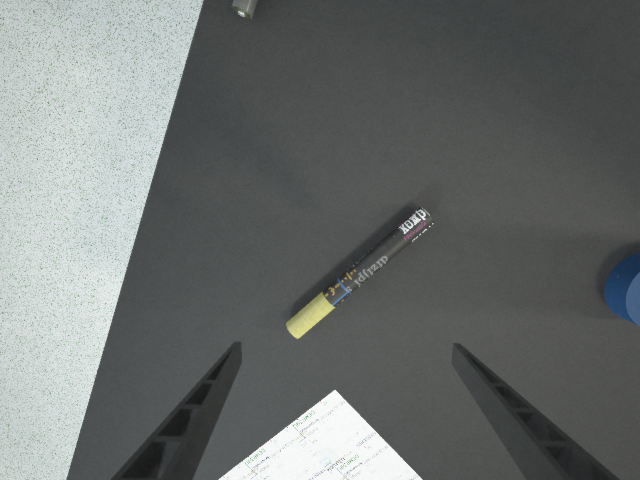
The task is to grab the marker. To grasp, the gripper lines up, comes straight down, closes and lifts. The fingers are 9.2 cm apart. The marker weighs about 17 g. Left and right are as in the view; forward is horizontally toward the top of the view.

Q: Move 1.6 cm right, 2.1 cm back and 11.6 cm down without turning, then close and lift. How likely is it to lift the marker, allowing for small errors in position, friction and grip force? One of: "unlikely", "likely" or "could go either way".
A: likely

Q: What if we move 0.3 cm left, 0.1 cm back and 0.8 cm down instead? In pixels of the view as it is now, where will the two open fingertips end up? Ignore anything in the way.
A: (240, 343) and (438, 345)

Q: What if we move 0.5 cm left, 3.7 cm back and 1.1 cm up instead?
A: (227, 444) and (443, 446)
